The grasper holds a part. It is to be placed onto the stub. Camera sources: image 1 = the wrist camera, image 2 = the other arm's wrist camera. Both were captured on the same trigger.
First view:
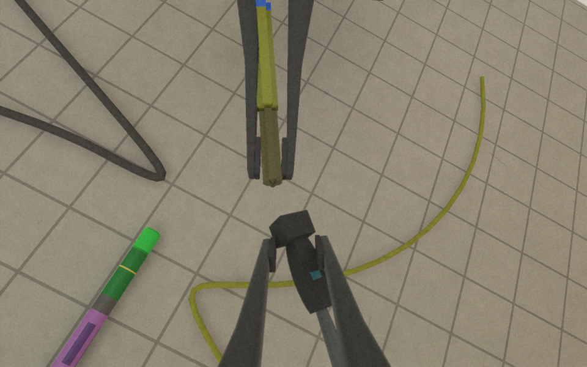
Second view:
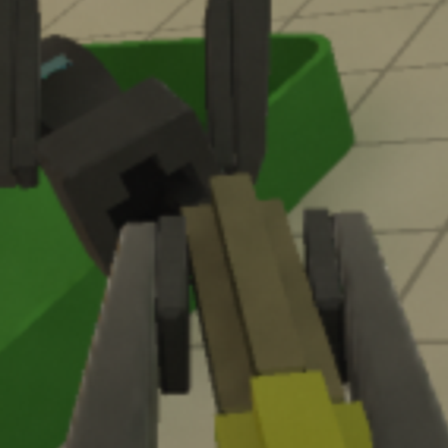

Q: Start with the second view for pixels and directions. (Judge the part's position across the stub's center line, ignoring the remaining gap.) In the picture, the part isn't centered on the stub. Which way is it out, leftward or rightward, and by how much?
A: Leftward, 5.4 mm
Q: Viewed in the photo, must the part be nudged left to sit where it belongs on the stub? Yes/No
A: No
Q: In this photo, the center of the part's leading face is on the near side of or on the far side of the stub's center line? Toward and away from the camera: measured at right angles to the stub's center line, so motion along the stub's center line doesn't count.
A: far side
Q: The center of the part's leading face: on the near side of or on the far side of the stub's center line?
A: far side
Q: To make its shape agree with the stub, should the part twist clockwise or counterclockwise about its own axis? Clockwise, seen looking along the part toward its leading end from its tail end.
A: counterclockwise
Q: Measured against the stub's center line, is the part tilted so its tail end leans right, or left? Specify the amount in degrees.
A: left, 15°
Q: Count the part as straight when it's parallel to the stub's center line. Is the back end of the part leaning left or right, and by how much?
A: Left, 15°
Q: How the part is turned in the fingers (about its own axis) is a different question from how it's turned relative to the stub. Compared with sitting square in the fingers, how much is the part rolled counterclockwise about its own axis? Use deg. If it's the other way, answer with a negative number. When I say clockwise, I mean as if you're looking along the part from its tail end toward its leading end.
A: -25
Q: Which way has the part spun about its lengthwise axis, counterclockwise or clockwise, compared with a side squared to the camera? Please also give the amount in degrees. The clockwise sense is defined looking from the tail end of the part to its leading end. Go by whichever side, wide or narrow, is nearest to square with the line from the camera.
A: counterclockwise, 15°
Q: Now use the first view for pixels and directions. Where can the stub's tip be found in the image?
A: (272, 185)
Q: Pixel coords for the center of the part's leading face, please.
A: (287, 218)
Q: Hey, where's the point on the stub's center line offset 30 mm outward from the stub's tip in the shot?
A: (278, 264)
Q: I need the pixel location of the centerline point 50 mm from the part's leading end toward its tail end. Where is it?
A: (336, 351)
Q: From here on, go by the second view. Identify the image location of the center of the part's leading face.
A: (157, 203)
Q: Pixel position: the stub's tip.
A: (230, 213)
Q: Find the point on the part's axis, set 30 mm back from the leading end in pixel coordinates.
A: (55, 97)
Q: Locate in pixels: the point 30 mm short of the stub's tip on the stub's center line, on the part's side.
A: (197, 85)
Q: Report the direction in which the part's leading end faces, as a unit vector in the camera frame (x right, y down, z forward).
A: [0.37, 0.25, -0.90]
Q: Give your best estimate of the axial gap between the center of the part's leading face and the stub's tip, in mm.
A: 12.3 mm
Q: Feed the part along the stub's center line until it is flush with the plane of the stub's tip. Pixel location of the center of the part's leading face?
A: (167, 264)
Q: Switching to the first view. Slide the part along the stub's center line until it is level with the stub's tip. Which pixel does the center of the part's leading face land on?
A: (285, 188)
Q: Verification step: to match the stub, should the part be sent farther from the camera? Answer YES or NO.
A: NO
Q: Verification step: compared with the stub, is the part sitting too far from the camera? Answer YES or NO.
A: YES
